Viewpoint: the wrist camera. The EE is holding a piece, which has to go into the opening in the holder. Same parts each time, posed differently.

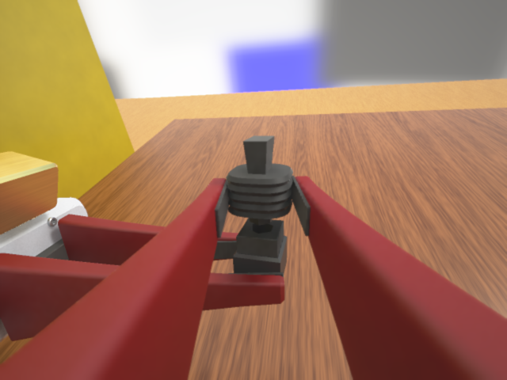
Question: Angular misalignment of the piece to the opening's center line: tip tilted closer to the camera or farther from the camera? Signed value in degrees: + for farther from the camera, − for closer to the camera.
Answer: 0
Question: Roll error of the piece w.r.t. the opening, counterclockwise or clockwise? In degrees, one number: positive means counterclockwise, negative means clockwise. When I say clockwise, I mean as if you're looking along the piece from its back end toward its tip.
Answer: 0

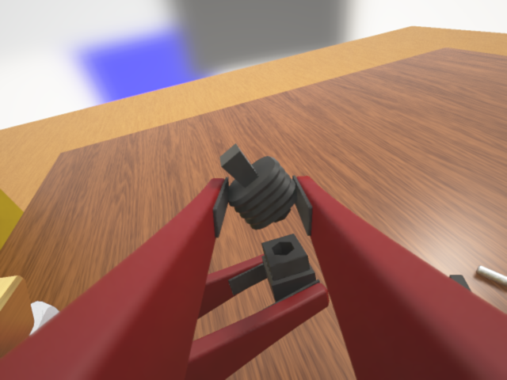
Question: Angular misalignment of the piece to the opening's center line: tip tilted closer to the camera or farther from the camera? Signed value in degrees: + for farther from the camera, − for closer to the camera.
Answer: 3
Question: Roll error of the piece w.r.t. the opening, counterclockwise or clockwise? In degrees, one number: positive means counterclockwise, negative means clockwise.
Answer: 0

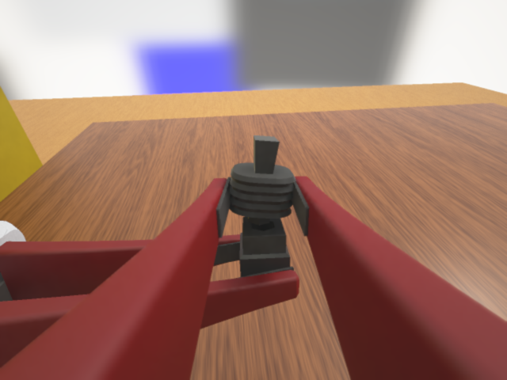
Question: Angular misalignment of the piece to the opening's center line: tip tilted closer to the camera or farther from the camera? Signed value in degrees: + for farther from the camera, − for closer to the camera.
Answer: -1
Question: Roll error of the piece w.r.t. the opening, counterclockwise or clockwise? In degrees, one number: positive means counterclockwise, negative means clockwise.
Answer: 0

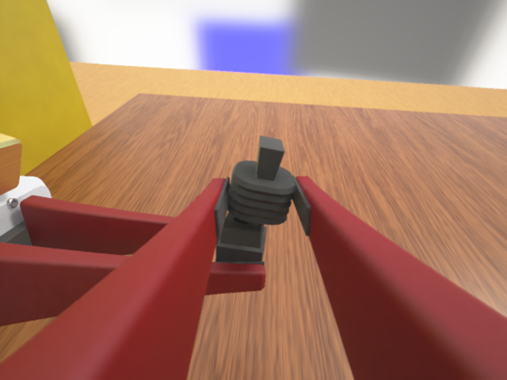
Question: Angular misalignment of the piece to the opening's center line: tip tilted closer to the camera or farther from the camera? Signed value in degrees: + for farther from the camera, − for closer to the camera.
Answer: 4
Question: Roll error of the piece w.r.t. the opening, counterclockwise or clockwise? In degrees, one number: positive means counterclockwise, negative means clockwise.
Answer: 7

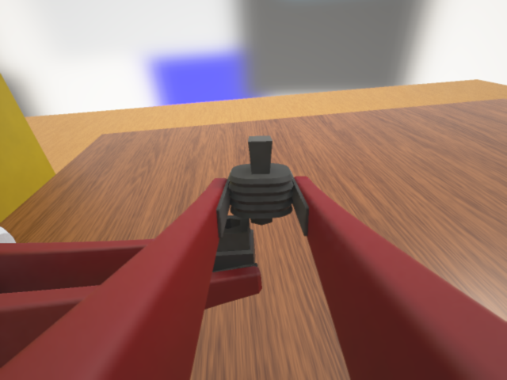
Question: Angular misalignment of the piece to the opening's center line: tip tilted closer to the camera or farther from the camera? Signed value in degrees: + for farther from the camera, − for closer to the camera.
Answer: 2
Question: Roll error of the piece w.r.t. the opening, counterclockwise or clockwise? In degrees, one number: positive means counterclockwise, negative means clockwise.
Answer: 0

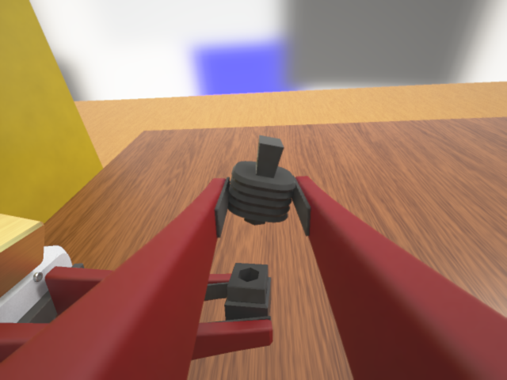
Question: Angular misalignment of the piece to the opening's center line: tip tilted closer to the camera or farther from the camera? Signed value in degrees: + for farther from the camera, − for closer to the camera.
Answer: 4
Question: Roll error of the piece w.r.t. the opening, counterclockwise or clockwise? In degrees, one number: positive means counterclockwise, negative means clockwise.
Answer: 7

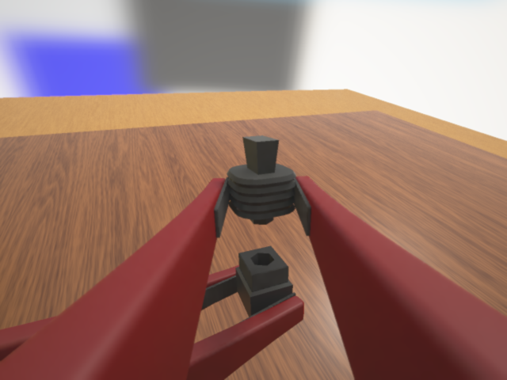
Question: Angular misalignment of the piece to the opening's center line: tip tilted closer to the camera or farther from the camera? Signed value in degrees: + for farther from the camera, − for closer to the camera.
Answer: 0
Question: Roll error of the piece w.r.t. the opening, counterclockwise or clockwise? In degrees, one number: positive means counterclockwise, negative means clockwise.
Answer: 0
